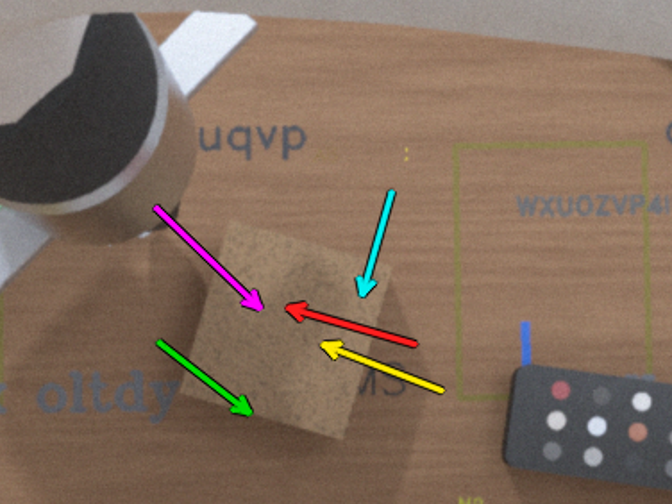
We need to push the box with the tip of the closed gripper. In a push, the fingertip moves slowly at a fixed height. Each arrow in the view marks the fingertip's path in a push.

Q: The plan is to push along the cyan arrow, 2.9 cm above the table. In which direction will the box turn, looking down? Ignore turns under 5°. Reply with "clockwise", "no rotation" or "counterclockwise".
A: clockwise
